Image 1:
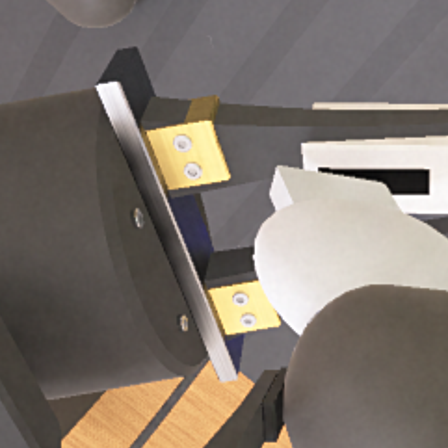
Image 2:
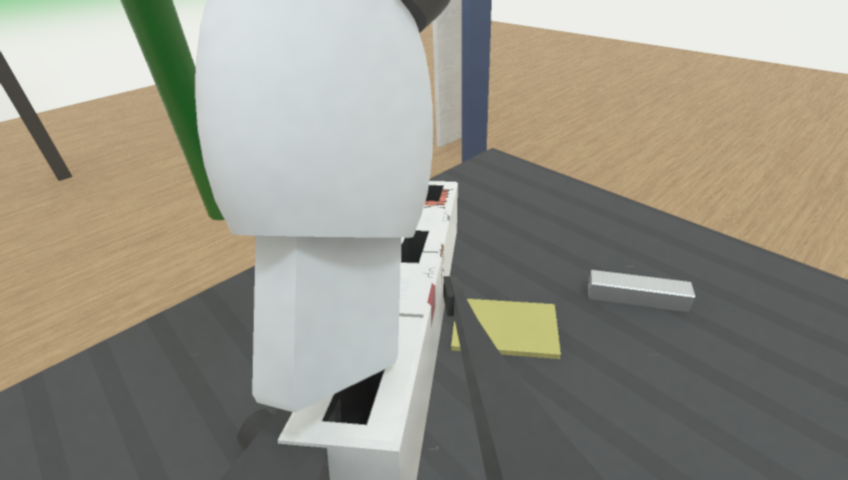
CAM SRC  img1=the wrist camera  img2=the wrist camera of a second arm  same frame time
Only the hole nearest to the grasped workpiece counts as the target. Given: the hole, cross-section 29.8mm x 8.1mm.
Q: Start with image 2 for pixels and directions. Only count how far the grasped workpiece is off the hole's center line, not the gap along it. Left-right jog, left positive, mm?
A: -5.5 mm
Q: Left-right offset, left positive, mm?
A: 5.5 mm
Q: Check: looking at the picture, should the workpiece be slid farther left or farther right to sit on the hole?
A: Farther right
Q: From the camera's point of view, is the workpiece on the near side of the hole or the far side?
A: The near side.
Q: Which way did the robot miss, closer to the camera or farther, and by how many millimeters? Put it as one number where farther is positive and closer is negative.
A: -10.7 mm
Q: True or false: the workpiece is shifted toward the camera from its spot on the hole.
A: True
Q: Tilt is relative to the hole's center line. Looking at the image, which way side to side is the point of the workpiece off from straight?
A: Left
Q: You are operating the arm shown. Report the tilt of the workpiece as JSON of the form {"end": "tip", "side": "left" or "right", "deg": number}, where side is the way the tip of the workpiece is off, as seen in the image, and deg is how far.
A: {"end": "tip", "side": "left", "deg": 5.9}
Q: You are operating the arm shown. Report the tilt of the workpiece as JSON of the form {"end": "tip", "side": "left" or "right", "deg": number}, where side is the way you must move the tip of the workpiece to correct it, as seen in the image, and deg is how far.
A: {"end": "tip", "side": "right", "deg": 5.9}
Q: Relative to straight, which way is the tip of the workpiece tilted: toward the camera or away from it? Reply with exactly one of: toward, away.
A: toward
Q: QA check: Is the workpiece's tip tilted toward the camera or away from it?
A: The tip is tilted 19.5° toward the camera.
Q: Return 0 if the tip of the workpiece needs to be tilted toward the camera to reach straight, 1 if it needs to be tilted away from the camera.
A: 1
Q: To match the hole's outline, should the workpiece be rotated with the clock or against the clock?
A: against
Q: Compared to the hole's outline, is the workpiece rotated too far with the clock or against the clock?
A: with
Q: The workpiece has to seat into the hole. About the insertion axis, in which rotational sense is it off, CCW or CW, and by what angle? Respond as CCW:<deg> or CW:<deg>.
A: CW:19.9
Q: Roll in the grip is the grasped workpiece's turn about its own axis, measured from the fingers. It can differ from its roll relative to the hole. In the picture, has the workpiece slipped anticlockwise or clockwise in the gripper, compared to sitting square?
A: clockwise
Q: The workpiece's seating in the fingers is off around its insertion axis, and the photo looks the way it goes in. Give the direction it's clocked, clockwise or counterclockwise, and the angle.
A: clockwise, 19.8°
